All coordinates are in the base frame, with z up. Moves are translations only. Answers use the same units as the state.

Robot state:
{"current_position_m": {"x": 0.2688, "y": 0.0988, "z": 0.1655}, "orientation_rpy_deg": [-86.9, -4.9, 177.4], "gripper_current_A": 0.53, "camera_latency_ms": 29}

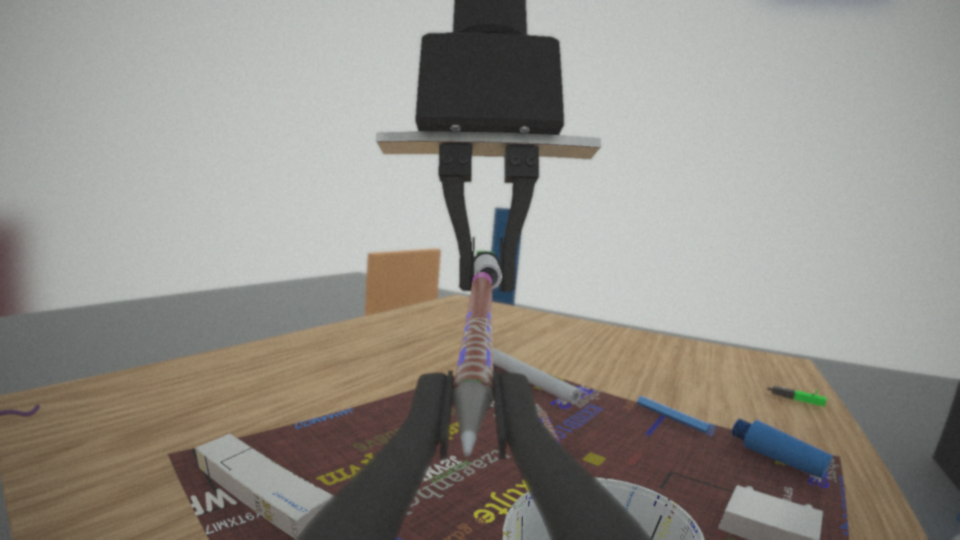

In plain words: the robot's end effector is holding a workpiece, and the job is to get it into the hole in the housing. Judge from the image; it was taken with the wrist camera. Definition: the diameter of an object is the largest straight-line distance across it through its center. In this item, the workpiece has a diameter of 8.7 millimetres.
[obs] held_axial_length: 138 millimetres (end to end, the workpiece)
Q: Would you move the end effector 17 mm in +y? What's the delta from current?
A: {"x": 0.0000, "y": 0.0170, "z": 0.0000}
